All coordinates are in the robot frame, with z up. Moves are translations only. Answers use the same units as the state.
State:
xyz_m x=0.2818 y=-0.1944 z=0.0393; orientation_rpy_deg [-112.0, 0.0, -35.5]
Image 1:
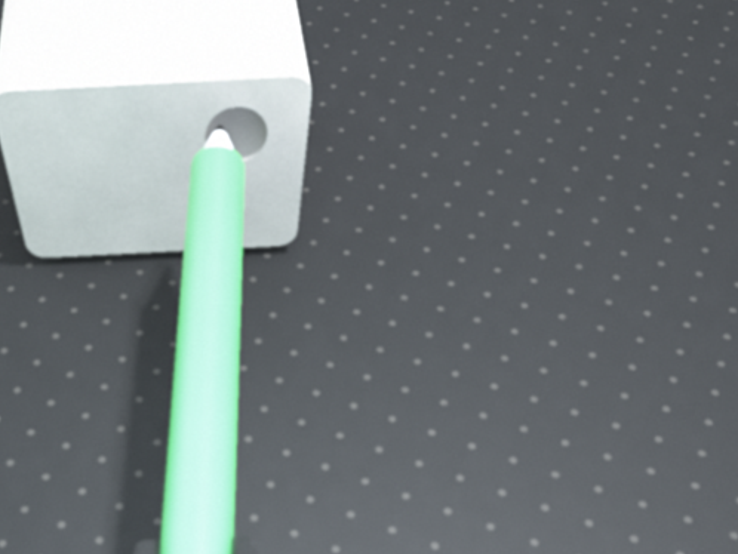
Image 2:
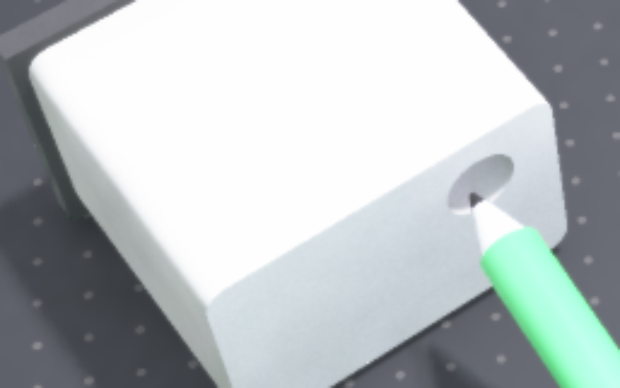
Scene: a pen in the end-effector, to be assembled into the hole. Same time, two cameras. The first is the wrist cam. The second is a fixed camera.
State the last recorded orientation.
[-112.0, 0.0, -35.5]

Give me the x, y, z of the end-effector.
x=0.2818 y=-0.1944 z=0.0393
